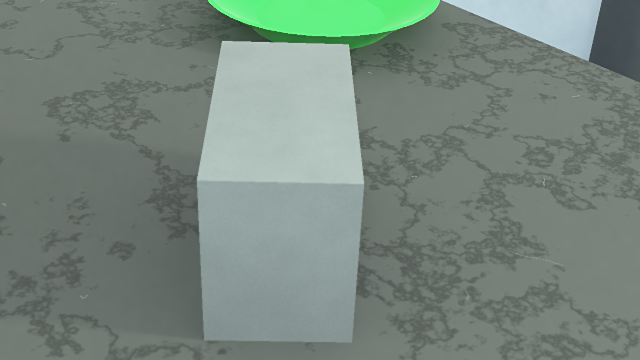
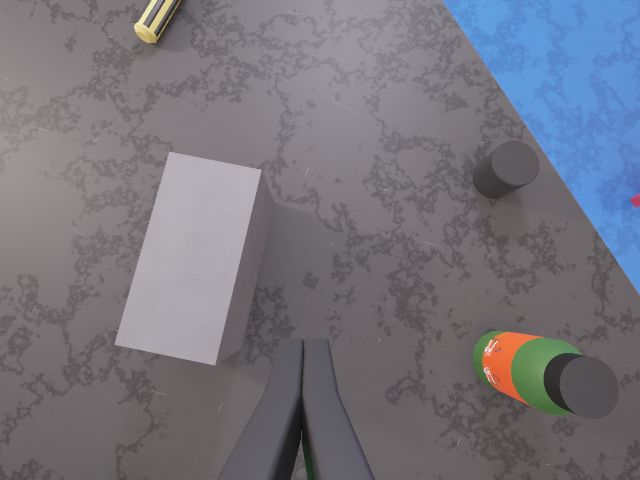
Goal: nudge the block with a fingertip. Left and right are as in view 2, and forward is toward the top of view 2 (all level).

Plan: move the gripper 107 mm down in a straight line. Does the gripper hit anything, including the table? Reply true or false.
false
